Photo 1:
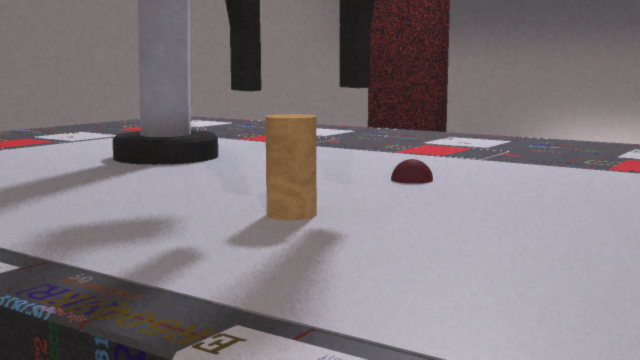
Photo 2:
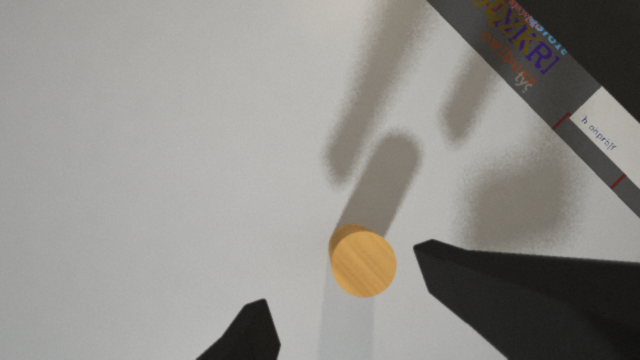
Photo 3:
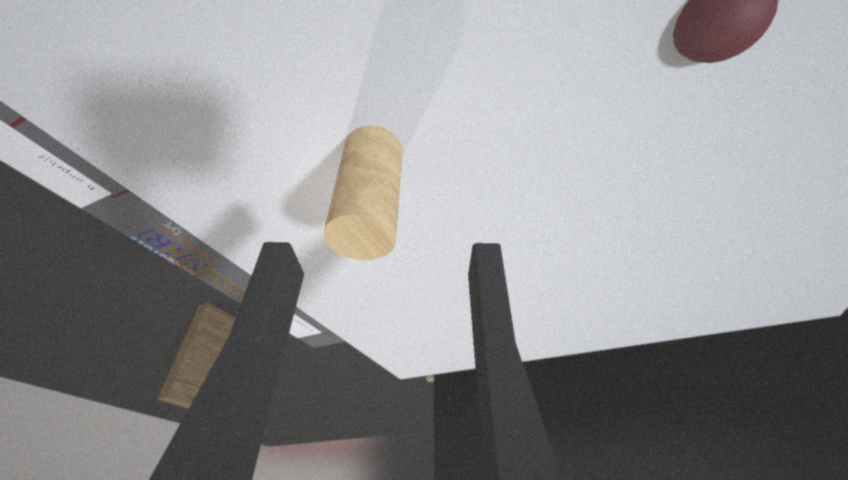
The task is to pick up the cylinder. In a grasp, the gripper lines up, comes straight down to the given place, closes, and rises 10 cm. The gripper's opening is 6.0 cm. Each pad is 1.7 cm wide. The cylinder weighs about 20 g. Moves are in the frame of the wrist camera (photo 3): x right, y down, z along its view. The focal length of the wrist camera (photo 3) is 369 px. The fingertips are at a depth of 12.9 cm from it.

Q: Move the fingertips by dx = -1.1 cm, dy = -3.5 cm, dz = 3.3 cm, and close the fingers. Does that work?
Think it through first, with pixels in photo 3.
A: Open fingertips: (298, 175) and (434, 175)
Their height above the table: 2.2 cm
Way in: clear.
The fingers overlap it by 3.4 cm from their tips.
Width at the pads: 2.7 cm
Once gripped, the pads press on it head-on.
Weight: about 20 g
Center of mass: (367, 190), 0.3 cm horizontally from the middle of where it's gripped
The pads can hold that.
Answer: Yes

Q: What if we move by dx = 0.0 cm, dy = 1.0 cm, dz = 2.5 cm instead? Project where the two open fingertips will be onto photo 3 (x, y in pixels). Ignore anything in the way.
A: (319, 278) and (462, 279)

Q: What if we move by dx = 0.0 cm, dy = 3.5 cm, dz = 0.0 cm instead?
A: (298, 357) and (469, 358)

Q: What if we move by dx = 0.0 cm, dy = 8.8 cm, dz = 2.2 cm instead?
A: (316, 470) and (463, 471)

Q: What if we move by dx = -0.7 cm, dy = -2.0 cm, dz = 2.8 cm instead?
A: (305, 209) and (445, 209)

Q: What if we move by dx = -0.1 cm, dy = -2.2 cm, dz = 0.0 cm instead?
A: (294, 196) and (465, 197)

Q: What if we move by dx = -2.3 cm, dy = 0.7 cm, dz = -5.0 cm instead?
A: (114, 300) and (391, 302)

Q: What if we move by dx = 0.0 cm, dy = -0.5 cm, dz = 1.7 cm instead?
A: (313, 243) and (464, 243)
